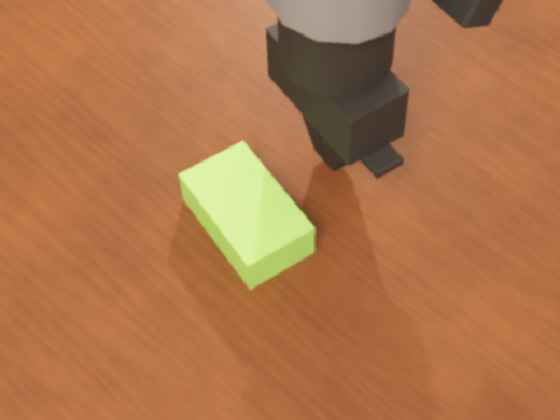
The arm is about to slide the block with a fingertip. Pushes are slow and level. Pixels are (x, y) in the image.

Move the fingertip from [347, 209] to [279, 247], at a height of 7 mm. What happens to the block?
It slides, and turns clockwise by about 25° (seen from above).
